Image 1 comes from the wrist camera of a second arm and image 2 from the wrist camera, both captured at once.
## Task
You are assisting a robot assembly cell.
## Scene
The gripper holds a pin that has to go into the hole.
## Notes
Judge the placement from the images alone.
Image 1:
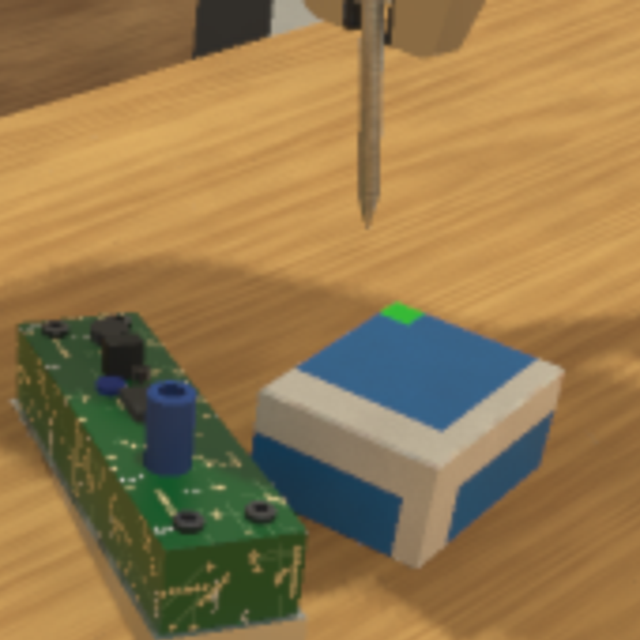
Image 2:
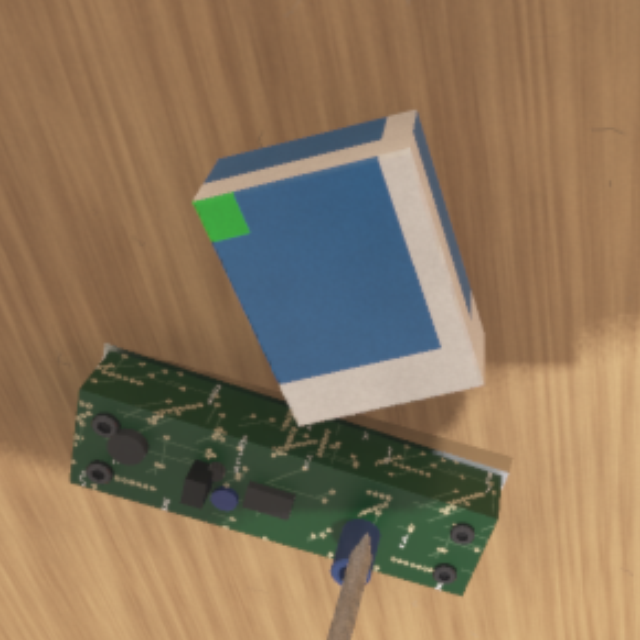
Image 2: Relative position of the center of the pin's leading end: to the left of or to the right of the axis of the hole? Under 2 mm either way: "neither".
neither
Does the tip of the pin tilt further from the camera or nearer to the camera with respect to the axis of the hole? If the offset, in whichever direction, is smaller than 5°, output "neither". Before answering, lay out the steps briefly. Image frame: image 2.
If it were straight, the pin would be seen about 41° from end-on
It's seen about 48° from end-on
Its back end leans 48 - 41 = 7° further from the camera, so its tip points nearer to the camera
Final answer: nearer
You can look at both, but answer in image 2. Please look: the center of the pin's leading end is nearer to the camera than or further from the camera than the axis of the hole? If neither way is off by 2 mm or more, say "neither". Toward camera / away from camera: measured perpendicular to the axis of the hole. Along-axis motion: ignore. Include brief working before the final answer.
Image 2: tip at [367, 534], hole at [350, 575]
Image 1: tip at [367, 229], hole at [172, 391]
Let g be the gap along the axis, d the offset away from image 2's camera, and s the offset to the right in image 2
s ≈ 1.0 mm
In image 2 it looks -6.6 mm out along the axis: 0.69 g + 0.72 d = -6.6
In image 1 it looks 24.3 mm out along the axis: 0.9 g - 0.18 d - 0.39 s = 24.3
Solving: g = 21.5 mm, d = -29.8 mm
Final answer: nearer
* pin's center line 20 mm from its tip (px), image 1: [371, 86]
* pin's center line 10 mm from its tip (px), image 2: [353, 584]
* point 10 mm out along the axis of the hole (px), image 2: [340, 612]
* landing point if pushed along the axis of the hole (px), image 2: [388, 453]
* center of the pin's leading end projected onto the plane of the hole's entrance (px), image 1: [349, 368]
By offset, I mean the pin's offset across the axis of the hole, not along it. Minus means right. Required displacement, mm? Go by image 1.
26.6 mm
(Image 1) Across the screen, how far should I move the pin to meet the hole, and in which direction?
26.6 mm to the left
